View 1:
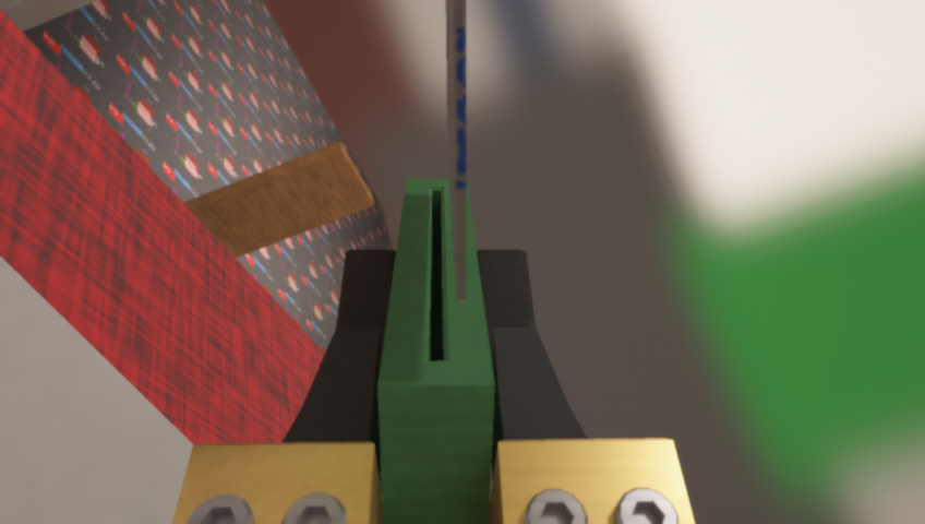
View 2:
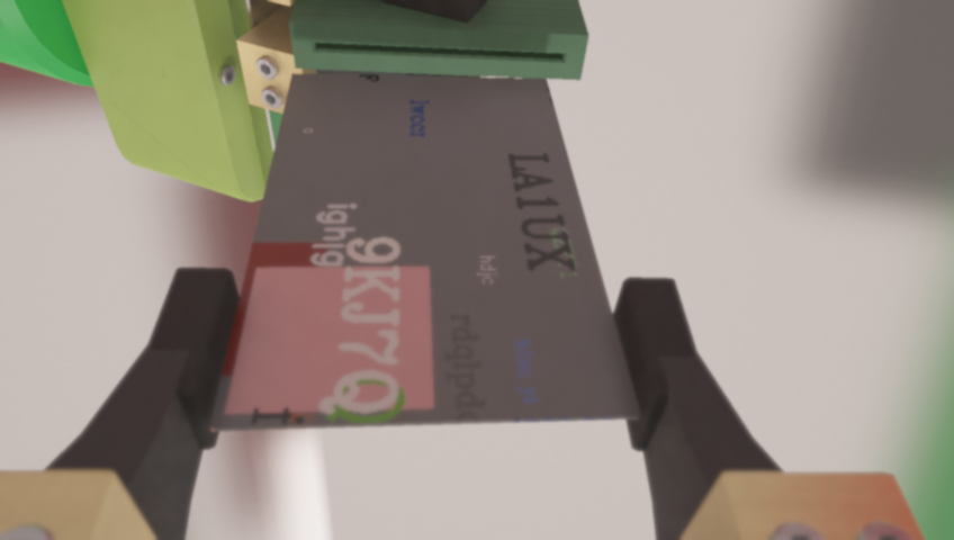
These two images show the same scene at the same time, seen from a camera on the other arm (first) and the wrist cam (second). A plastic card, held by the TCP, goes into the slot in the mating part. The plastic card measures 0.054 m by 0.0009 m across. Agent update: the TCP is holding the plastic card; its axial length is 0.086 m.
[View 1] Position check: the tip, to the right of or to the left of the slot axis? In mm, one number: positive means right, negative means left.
2

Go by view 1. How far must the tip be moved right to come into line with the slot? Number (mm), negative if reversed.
-2

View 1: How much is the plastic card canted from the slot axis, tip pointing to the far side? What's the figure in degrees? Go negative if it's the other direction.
-2.3

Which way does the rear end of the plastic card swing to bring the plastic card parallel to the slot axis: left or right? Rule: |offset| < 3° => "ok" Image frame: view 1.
ok

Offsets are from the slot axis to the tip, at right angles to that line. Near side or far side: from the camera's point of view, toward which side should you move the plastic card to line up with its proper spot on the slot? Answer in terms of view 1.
Far side

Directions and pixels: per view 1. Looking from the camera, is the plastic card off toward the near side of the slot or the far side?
Near side
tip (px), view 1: (454, 210)
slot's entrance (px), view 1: (436, 249)
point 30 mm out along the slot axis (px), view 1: (436, 15)
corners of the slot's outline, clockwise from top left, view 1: (432, 188), (440, 188), (443, 353), (429, 353)
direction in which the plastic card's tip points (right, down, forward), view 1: [0.00, 0.93, 0.37]
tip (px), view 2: (421, 77)
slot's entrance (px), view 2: (440, 52)
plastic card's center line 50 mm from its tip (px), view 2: (426, 233)
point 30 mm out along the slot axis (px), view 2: (439, 131)
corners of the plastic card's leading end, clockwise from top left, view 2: (298, 73), (540, 77), (539, 81), (299, 76)
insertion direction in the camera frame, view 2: [-0.03, -0.72, 0.70]
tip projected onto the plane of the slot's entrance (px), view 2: (422, 60)
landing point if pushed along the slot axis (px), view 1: (453, 261)

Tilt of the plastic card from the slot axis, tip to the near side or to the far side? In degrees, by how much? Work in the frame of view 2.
far side, 1.1°

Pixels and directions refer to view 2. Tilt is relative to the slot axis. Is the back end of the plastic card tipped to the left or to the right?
right

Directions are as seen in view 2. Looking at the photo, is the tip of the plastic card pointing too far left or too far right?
It's pointing too far left.
